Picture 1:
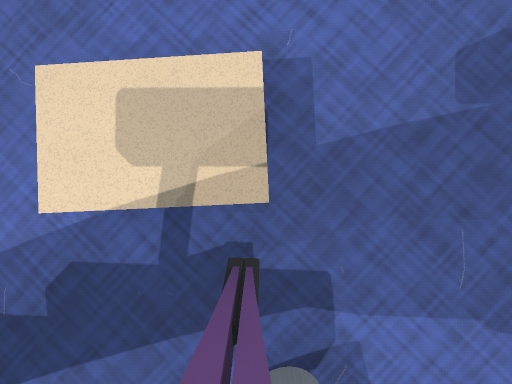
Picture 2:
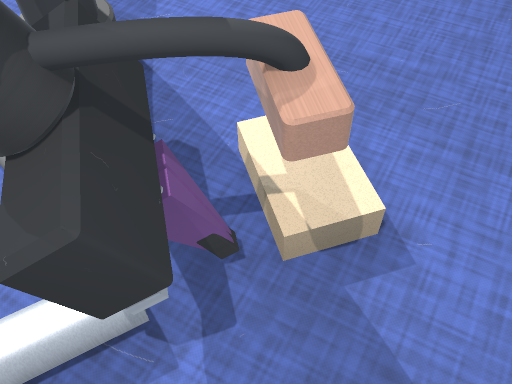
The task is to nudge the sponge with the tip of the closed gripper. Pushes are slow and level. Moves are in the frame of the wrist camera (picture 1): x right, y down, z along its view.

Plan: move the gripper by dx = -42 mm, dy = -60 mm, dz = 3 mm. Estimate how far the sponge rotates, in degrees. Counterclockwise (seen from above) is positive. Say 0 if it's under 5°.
0

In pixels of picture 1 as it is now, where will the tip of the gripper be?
(160, 146)

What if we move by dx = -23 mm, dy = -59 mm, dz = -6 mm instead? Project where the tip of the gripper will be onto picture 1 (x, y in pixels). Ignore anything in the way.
(193, 143)

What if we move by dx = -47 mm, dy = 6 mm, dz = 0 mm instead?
(148, 279)

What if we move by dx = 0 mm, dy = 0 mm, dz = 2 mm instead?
(244, 266)
